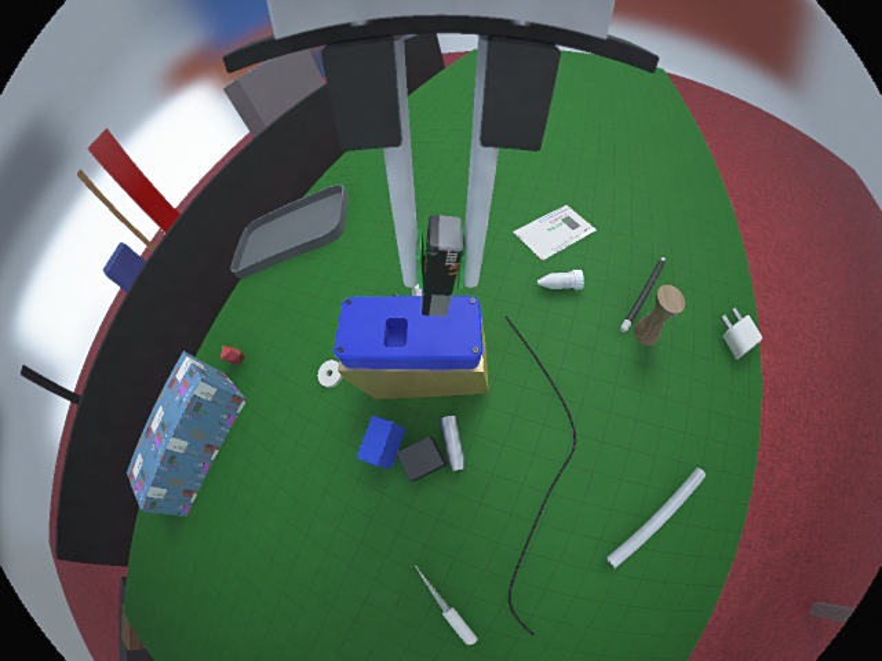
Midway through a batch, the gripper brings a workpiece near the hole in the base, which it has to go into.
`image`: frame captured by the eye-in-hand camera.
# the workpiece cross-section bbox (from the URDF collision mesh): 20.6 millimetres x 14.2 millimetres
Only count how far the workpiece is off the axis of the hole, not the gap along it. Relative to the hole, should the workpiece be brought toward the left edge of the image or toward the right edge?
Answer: It should be brought toward the left edge.
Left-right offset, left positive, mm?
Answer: -25.8 mm
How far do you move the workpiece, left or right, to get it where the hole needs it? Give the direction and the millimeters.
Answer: 25.8 mm left
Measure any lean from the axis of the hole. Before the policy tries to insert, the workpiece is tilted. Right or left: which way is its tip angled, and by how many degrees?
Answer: Left, 6 degrees
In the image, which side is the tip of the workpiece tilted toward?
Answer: Left
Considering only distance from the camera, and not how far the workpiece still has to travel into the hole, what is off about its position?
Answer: It is too close to the camera
